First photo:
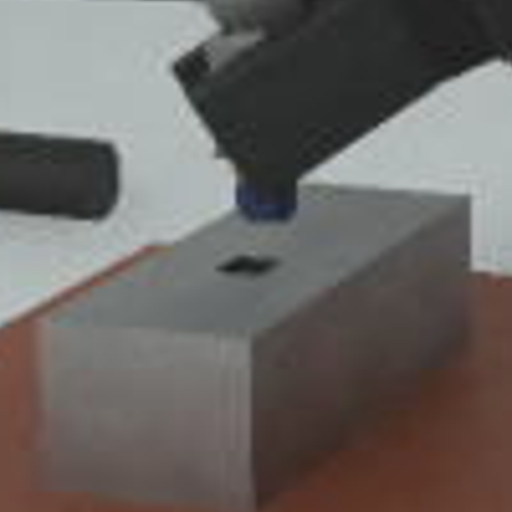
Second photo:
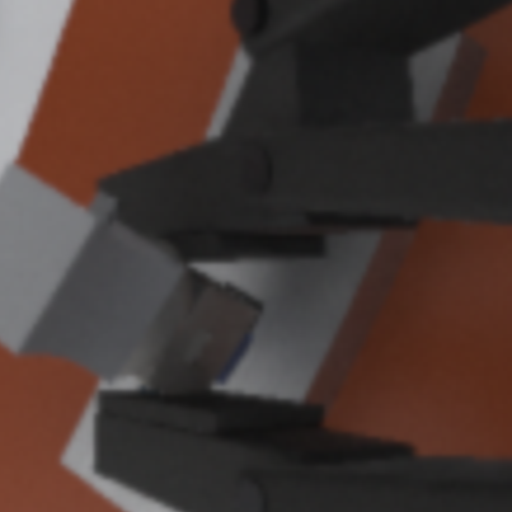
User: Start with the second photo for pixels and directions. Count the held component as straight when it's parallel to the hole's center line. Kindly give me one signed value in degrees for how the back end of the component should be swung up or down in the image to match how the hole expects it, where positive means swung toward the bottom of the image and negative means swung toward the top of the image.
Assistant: +15.2°
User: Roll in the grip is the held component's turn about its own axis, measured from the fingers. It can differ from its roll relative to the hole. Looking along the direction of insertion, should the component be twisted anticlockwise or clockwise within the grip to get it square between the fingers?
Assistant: anticlockwise
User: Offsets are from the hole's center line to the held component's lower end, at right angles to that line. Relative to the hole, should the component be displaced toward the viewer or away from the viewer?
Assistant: Away from the viewer
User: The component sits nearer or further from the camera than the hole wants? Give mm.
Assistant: Nearer, 1 mm.
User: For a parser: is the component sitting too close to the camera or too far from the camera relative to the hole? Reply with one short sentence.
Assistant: It is too close to the camera.
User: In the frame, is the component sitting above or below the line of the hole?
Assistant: Below
